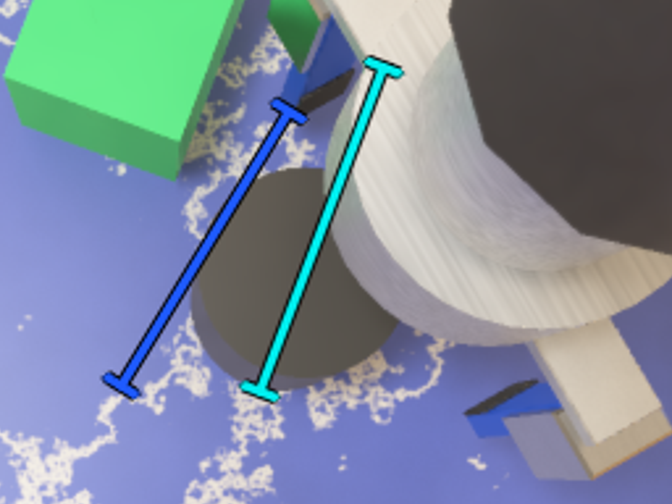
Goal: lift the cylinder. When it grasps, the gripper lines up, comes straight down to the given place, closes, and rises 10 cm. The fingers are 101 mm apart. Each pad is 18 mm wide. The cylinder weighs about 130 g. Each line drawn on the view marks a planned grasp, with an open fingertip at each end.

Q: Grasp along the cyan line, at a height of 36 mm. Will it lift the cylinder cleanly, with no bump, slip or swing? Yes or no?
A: Yes
